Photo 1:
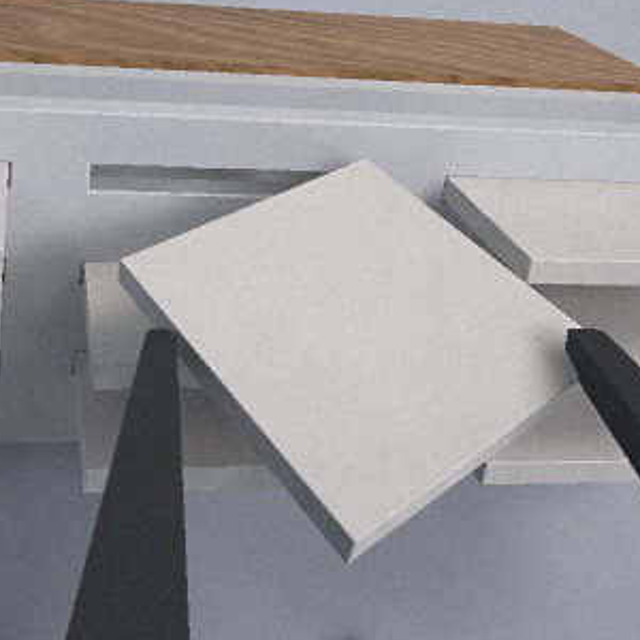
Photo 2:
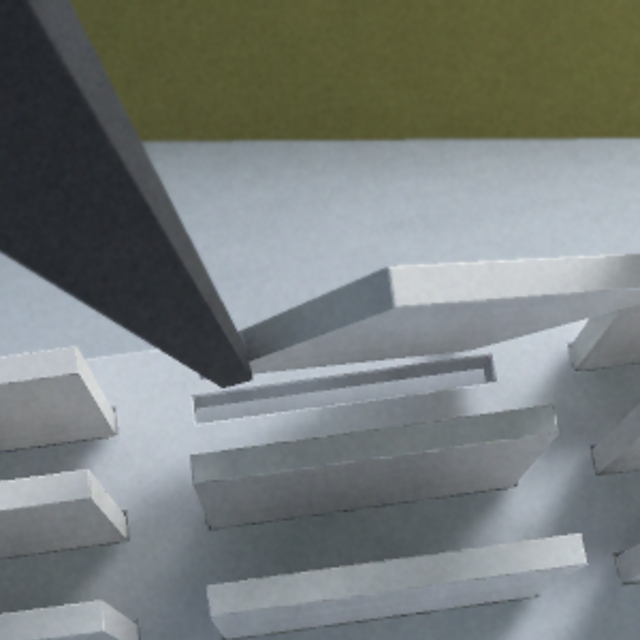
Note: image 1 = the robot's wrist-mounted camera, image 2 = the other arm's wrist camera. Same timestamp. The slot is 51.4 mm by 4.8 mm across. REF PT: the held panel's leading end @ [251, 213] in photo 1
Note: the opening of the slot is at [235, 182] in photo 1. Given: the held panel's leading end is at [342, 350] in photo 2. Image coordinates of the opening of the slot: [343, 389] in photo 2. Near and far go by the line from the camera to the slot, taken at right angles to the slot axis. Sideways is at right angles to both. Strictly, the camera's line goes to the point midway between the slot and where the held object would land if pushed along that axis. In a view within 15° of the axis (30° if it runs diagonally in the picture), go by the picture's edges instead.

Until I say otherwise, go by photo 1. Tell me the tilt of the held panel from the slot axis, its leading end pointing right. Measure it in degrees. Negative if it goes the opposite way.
-17.1
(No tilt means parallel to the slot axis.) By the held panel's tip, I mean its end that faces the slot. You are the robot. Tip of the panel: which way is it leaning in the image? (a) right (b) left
b
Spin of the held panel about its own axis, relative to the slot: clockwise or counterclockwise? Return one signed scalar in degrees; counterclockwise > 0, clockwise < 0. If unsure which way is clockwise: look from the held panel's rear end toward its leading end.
+5.1
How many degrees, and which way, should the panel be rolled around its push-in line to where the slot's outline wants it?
5.1° clockwise.
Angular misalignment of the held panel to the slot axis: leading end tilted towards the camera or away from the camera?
Towards
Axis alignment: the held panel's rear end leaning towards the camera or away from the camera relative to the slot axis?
Away
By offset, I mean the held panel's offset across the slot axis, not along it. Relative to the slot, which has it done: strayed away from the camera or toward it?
toward
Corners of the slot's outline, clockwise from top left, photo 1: [90, 165], [375, 174], [371, 199], [88, 191]
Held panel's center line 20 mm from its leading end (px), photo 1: [339, 297]
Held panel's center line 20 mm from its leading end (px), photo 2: [421, 324]
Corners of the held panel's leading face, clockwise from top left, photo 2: [194, 350], [465, 325], [469, 351], [199, 380]
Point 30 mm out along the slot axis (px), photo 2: [353, 317]
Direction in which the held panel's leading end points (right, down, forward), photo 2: [-0.47, 0.05, 0.88]
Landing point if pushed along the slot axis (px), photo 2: [338, 382]
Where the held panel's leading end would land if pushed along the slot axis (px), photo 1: [232, 175]
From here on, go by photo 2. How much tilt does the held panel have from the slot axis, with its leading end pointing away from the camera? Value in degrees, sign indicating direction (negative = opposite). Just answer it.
+5.6
